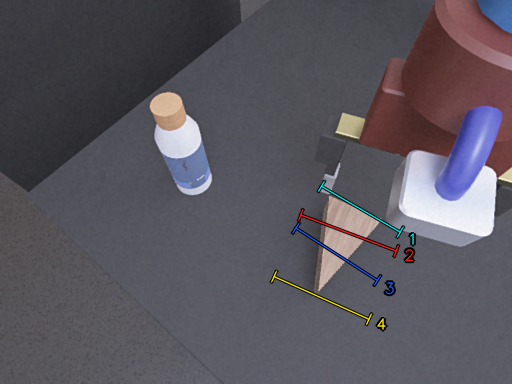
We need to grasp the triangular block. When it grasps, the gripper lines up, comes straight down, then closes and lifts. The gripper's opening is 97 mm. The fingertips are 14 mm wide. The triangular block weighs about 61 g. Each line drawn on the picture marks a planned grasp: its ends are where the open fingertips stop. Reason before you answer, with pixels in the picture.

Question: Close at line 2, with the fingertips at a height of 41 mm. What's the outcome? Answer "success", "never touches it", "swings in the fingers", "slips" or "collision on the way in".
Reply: Open fingertips: [300, 215] and [396, 250]
Way in: clear.
Between the pads: nothing. They close 5 mm short of it.
Answer: never touches it
